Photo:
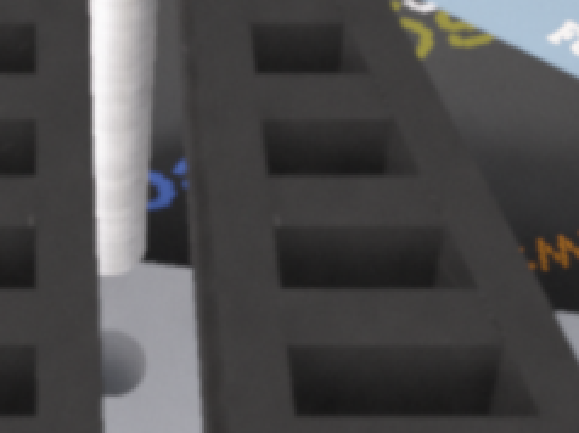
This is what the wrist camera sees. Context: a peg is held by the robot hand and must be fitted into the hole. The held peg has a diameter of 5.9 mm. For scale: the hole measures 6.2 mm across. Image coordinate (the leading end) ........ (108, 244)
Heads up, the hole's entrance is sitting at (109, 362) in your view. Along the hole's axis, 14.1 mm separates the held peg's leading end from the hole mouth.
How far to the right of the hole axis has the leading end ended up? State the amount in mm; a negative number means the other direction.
-1.0
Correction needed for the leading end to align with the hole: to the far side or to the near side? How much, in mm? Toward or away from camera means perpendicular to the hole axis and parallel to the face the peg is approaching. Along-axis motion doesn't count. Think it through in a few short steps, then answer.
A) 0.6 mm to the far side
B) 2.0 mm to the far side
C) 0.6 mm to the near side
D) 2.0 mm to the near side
Leading end at (108, 244), hole at (109, 362)
Gap along the axis ≈ 14.1 mm
Pushed straight in, it lands at (100, 340)
Its miss has a component of 21.2 px to the far side
Scale that way ≈ 10.71 px/mm
Offset = 21.2 / 10.71 = 2.0 mm
Answer: D
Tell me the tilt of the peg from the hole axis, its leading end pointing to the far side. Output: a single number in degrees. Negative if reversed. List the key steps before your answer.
Leading end at (108, 244)
20 mm back along its center line: (113, 79)
If it were straight, that would be at (122, 89)
The difference has a component of 9.2 px to the far side
At about 10.81 px/mm, that's 9.2 / 10.81 = 0.9 mm
Its rear end leans asin(0.9 / 20) = 3° that way, so its leading end points to the near side
Answer: -3
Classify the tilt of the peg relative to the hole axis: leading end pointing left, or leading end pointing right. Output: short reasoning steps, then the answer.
Leading end at (108, 244)
20 mm back along its center line: (113, 79)
If it were straight, that would be at (122, 89)
The difference has a component of 9.0 px left
At about 13.38 px/mm, that's 9.0 / 13.38 = 0.7 mm
Its rear end leans asin(0.7 / 20) = 2° that way, so its leading end points right
Answer: Right
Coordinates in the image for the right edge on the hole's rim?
(146, 366)
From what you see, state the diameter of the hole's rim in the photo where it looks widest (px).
74 px
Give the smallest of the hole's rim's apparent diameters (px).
67 px
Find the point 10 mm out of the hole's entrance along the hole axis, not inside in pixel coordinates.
(116, 295)
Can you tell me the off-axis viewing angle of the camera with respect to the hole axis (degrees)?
31°
